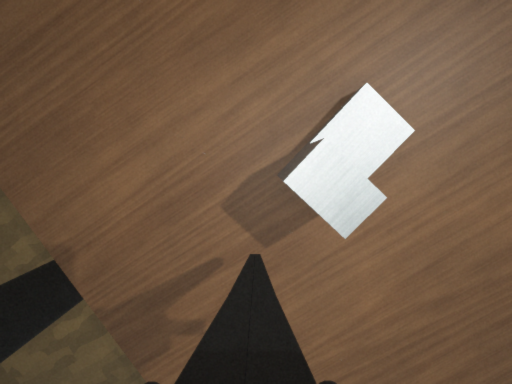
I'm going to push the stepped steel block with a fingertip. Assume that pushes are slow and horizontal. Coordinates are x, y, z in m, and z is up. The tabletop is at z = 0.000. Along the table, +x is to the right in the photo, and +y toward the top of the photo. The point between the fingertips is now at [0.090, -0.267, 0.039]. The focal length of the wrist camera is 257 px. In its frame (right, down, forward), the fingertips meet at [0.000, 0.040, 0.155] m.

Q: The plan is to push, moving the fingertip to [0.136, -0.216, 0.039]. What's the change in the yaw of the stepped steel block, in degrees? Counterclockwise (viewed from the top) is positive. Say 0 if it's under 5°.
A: 0

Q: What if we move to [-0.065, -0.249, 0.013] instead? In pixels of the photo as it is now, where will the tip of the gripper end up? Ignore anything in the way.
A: [38, 218]

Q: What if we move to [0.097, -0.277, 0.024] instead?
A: [266, 264]

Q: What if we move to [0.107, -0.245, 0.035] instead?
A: [282, 222]
